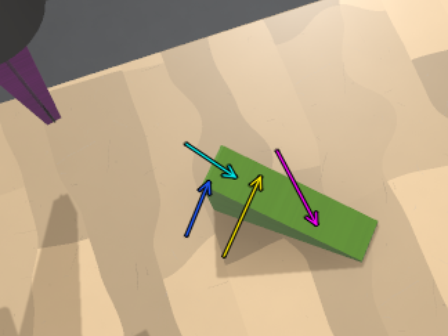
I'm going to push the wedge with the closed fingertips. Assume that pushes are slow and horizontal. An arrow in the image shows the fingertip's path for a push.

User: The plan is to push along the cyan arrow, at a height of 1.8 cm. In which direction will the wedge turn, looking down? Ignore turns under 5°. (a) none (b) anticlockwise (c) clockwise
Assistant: a

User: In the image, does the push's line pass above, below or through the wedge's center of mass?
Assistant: Through it

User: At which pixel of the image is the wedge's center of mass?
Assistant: (271, 200)

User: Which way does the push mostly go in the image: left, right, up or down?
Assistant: right
